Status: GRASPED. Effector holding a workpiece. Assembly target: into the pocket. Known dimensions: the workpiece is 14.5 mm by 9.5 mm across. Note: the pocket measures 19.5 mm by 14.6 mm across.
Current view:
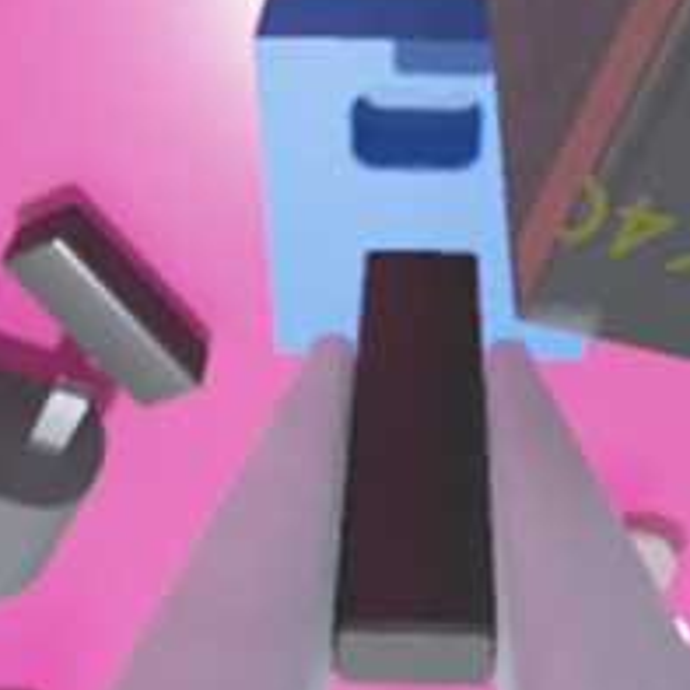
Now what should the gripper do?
It's lined up and straight, so push it straight in.
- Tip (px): (421, 273)
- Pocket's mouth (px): (416, 132)
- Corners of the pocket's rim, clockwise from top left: (351, 92), (483, 95), (479, 171), (352, 168)
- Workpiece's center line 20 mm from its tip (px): (418, 415)
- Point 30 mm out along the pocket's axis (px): (412, 289)
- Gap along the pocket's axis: 27.6 mm
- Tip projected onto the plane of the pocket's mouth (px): (423, 131)
